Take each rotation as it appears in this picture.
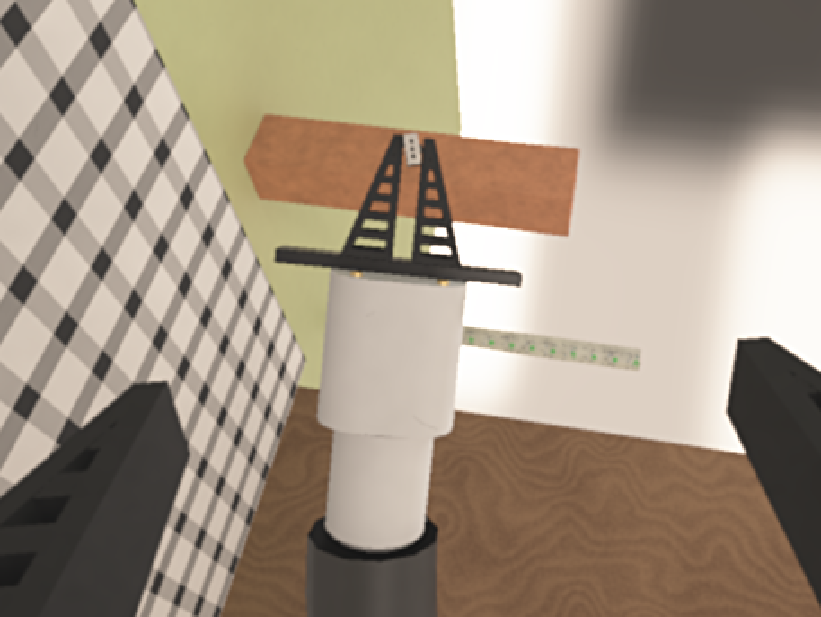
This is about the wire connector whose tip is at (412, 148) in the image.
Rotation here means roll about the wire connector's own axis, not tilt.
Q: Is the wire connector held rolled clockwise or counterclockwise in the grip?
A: Counterclockwise
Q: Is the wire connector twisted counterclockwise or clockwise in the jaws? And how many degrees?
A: Counterclockwise, 13°
